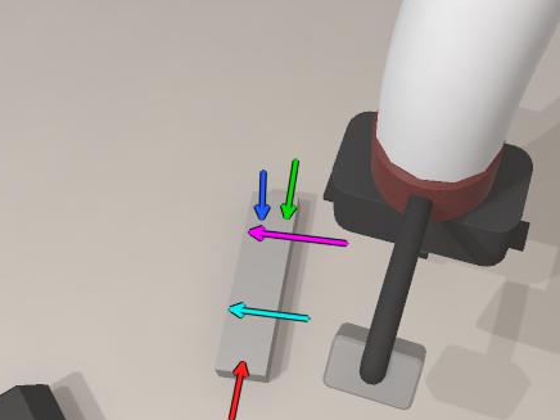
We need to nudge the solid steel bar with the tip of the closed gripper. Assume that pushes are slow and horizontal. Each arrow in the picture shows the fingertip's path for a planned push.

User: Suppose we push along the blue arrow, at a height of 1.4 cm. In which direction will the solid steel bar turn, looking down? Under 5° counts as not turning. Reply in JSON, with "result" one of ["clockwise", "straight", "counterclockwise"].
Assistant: {"result": "straight"}
